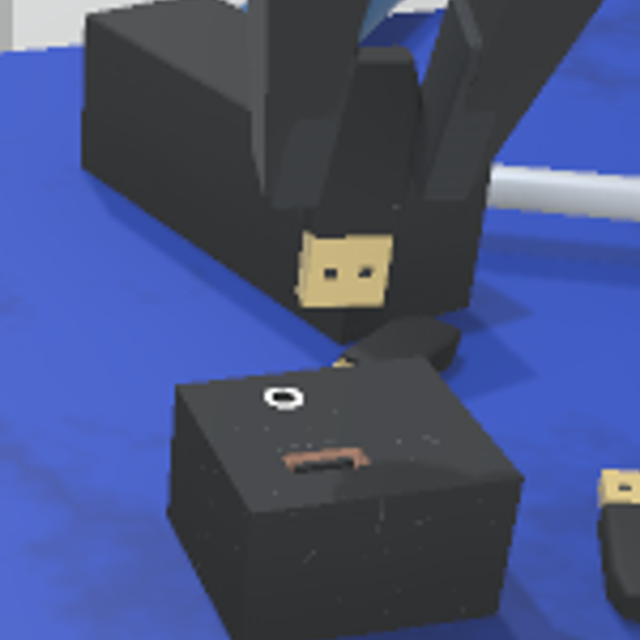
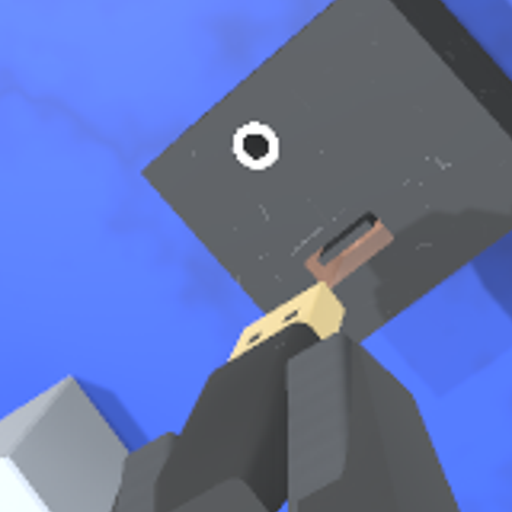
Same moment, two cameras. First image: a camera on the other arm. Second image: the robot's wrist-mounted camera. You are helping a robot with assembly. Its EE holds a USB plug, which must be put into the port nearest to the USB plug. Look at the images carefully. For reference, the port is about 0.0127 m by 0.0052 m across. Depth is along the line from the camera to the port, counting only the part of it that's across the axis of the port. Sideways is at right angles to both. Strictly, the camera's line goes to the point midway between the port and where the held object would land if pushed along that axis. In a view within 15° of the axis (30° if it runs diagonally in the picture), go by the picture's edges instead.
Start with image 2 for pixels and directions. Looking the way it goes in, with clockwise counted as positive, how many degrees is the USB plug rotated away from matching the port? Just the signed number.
+6
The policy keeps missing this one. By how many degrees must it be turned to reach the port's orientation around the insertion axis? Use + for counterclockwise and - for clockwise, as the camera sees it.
6°
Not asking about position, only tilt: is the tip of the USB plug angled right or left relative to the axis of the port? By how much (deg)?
Left, 2°
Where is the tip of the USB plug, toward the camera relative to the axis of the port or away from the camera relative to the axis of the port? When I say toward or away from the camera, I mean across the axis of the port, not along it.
Toward
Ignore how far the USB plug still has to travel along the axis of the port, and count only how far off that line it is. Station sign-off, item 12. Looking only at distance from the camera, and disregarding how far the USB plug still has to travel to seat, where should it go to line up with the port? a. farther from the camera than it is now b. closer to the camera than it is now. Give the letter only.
a
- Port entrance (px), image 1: [326, 460]
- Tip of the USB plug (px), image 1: [339, 299]
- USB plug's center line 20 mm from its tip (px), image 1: [357, 175]
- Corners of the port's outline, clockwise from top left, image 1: [281, 456], [358, 446], [371, 464], [293, 474]
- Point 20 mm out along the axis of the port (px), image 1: [340, 346]
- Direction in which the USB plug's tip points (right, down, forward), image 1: [-0.03, 0.79, 0.61]
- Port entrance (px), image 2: [348, 250]
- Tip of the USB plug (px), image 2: [294, 319]
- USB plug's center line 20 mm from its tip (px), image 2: [256, 411]
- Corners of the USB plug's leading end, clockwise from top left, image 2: [243, 328], [323, 279], [346, 309], [265, 358]
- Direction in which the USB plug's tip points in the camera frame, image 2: [0.20, -0.23, 0.95]
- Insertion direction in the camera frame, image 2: [0.23, -0.20, 0.95]
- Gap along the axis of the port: 26 mm
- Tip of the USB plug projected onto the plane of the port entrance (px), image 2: [336, 236]
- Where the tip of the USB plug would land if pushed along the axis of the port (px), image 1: [321, 451]
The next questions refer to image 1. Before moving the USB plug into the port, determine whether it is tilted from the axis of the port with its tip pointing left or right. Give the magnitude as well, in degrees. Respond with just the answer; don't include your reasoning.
Left, 1°
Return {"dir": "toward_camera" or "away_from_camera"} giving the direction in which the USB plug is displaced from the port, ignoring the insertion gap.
{"dir": "away_from_camera"}
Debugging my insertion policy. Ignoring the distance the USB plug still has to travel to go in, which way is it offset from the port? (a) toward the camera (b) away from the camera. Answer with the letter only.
b
